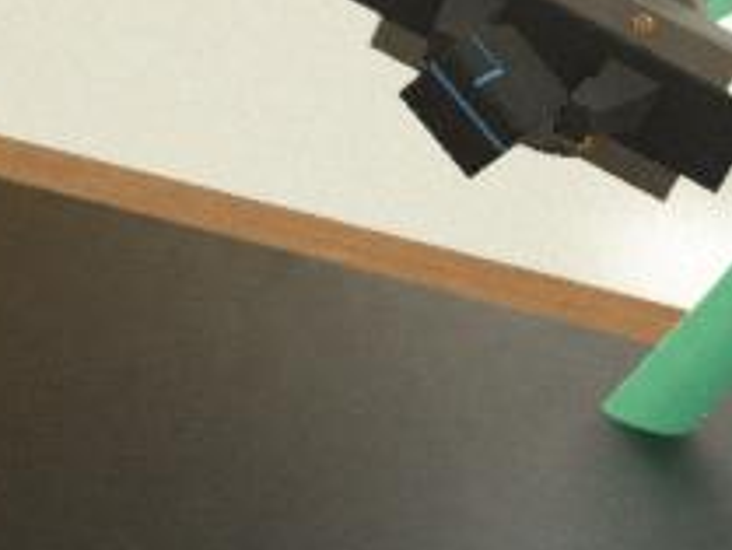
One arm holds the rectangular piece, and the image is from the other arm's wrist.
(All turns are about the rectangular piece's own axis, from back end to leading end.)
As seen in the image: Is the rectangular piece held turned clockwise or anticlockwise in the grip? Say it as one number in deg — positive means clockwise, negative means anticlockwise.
22
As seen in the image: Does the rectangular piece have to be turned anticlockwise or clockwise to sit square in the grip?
anticlockwise
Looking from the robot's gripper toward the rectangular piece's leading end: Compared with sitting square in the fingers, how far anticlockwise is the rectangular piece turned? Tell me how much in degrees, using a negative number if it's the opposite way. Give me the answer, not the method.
22
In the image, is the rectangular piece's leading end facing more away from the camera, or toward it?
toward
